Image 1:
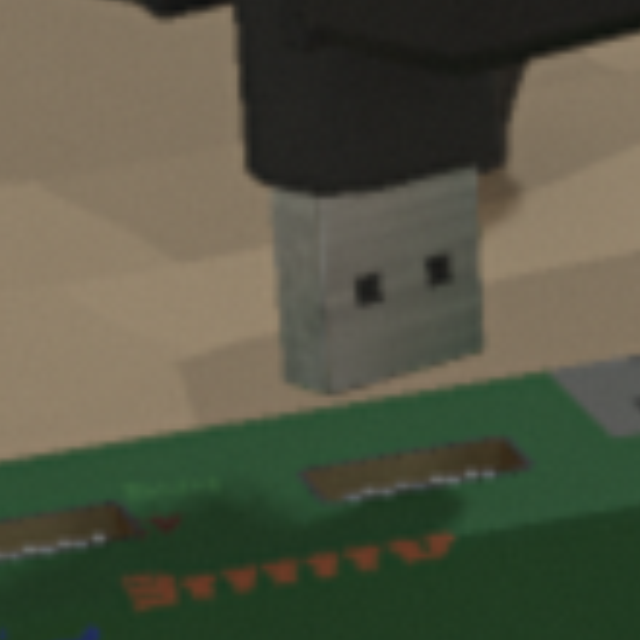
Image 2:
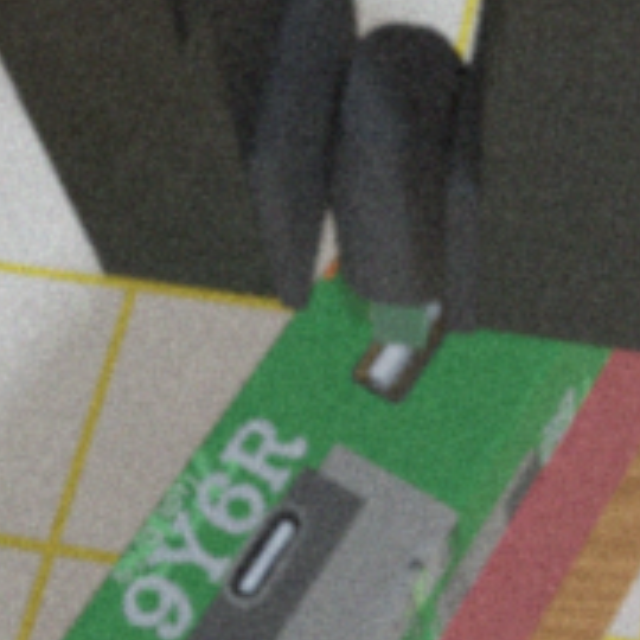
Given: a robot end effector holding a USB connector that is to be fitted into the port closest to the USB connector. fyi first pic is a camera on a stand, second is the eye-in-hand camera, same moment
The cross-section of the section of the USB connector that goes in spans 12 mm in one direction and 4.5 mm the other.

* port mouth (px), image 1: [416, 469]
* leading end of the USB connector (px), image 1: [385, 368]
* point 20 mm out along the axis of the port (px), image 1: [396, 145]
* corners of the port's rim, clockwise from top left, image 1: [302, 472], [502, 438], [530, 467], [327, 502]
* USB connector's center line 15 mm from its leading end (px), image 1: [369, 114]
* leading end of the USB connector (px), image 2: [410, 285]
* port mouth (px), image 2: [411, 335]
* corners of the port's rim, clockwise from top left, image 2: [424, 271], [469, 294], [398, 402], [352, 377]
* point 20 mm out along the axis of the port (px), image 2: [392, 231]
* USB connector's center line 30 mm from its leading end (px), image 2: [402, 121]
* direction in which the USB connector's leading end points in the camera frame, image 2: [0.00, 0.44, 0.90]
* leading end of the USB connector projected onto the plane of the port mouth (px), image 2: [416, 318]
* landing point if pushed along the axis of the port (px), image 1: [391, 477]

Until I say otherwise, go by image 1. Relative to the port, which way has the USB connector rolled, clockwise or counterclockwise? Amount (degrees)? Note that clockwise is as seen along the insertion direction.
counterclockwise, 22 deg

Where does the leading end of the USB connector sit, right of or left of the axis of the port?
left

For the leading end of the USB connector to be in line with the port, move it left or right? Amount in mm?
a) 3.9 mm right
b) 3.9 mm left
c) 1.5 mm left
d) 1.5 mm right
d

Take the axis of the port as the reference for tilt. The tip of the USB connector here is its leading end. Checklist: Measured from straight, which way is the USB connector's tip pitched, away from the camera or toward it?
The tip is pitched 5° toward the camera.

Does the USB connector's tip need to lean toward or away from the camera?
It needs to lean away from the camera.

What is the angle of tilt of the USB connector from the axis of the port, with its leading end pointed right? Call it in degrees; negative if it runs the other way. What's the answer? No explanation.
0

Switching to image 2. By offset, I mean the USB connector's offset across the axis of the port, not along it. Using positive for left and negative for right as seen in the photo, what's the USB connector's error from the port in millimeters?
-0.7 mm

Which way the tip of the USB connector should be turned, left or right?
It should be turned to the right.

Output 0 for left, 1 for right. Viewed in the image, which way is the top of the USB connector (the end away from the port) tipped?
1

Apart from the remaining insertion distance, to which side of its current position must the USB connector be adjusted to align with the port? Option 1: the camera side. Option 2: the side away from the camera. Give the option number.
1

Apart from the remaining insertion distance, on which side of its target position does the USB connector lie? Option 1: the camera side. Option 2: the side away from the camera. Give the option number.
2
